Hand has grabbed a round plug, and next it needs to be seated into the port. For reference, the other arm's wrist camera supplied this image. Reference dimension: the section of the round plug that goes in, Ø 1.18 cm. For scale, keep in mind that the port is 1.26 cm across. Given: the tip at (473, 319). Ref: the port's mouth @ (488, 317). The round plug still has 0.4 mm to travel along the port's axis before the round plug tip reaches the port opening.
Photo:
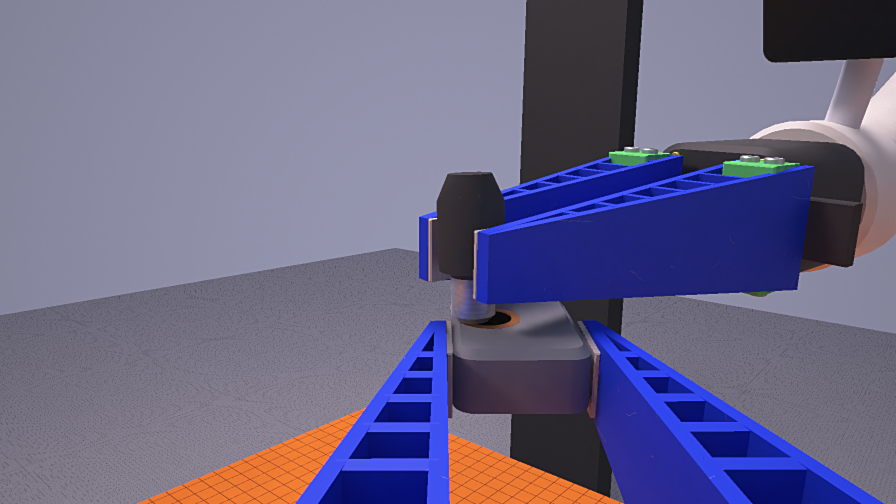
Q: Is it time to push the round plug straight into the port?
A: Not yet. Swing the round plug's back end 2° right and 2° closer to the camera, pivoting on its tip. Move the round plug 4.0 mm right and 2.5 mm farther from the camera. Then guide it straight in.

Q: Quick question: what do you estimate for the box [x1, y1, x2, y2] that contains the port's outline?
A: [465, 310, 511, 325]

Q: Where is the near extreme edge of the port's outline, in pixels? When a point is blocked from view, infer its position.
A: (488, 325)

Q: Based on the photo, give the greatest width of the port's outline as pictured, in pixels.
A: 46 px

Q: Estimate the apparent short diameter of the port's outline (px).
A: 15 px

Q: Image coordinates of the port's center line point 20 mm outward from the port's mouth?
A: (489, 246)

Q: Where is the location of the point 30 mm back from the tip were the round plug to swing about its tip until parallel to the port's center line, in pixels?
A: (474, 209)

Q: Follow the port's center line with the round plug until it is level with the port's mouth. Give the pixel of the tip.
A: (473, 320)

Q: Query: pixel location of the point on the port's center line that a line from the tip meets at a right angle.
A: (488, 316)

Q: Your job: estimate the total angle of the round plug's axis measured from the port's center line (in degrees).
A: 3°
